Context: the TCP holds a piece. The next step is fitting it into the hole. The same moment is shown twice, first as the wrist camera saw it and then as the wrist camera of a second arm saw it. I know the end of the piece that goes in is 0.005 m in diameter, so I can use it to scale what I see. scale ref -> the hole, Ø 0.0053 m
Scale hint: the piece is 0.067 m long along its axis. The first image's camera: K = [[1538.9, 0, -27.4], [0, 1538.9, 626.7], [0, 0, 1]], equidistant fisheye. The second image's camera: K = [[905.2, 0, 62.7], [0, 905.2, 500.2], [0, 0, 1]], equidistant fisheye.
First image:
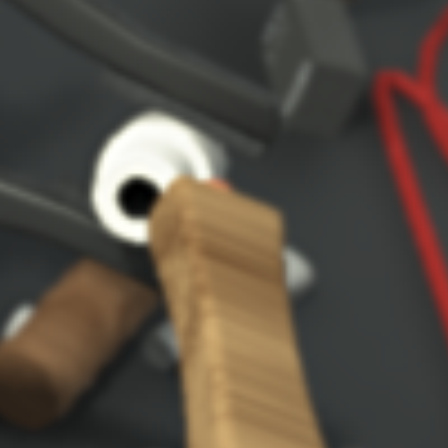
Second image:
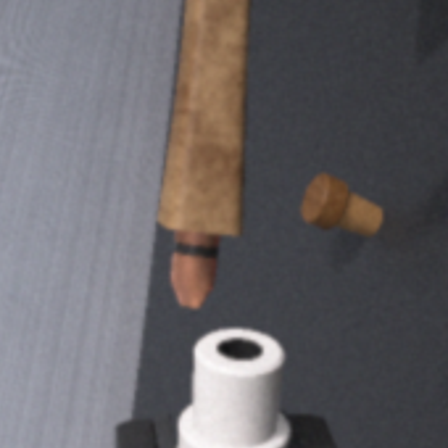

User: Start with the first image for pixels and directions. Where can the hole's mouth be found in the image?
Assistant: [139, 198]
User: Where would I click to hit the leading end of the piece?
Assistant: [207, 190]
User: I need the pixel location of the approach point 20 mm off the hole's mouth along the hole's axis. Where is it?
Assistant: [102, 240]
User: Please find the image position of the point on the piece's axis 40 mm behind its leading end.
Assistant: [246, 393]
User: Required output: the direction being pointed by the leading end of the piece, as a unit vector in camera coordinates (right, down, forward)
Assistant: [0.05, -0.65, 0.76]
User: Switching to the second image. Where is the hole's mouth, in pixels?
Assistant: [239, 349]
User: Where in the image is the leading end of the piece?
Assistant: [190, 304]
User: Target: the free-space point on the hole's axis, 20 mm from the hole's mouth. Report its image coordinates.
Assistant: [249, 174]
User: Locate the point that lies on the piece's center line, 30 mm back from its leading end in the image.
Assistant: [214, 40]
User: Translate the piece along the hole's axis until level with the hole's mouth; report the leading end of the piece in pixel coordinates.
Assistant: [190, 323]
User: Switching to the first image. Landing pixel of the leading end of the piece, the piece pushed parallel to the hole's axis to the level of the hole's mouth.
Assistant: [210, 186]
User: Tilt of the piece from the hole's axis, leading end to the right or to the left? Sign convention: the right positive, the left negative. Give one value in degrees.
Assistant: -13
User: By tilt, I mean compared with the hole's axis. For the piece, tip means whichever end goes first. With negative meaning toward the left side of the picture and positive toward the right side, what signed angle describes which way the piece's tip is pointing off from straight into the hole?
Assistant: -13°
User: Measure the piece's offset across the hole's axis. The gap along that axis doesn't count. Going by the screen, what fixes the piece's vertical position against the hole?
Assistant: Bring it lower
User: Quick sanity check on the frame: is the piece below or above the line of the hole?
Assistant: Above
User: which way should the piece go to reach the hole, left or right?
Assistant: left
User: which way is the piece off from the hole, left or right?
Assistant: right
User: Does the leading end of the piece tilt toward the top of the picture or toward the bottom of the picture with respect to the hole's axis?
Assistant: up
